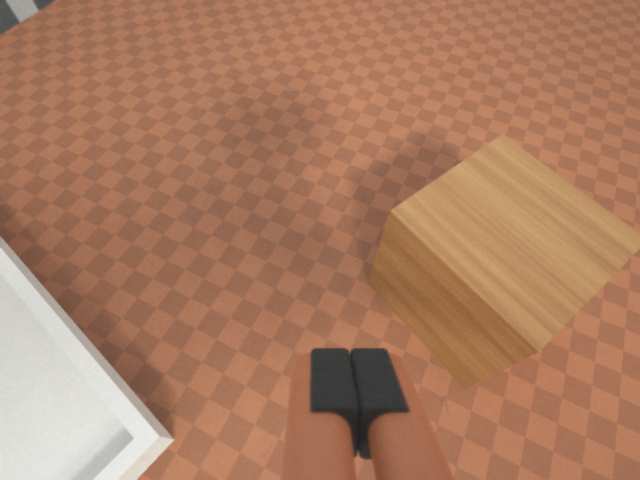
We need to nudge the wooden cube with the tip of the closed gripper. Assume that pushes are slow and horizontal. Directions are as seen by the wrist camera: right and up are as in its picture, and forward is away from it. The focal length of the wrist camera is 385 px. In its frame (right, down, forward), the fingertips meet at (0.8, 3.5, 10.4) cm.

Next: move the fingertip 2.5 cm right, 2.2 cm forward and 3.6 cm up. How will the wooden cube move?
It slides, and turns clockwise by about 15° (seen from above).
